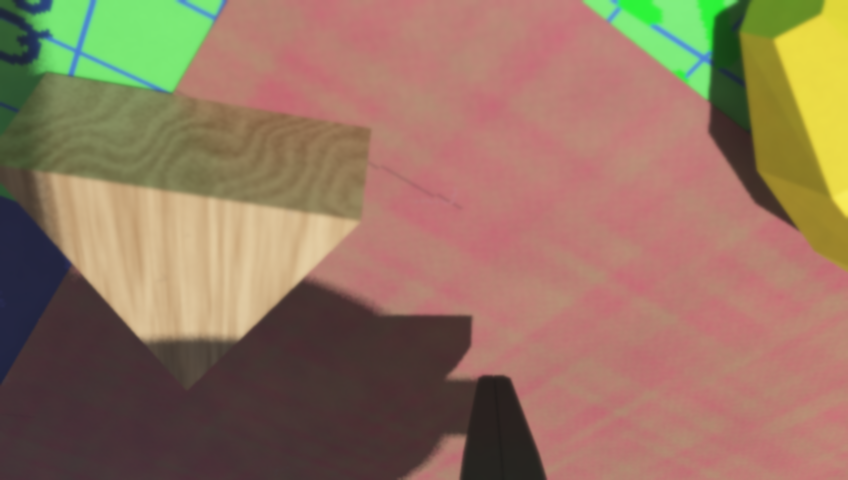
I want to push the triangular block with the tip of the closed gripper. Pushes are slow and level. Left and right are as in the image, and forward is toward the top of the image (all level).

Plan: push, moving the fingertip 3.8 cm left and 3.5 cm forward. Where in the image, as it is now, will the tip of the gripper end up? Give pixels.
[250, 247]

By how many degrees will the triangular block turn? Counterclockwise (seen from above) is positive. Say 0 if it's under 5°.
22

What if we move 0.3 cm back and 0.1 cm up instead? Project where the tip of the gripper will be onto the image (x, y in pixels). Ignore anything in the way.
[491, 397]

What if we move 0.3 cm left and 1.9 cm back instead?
[469, 439]
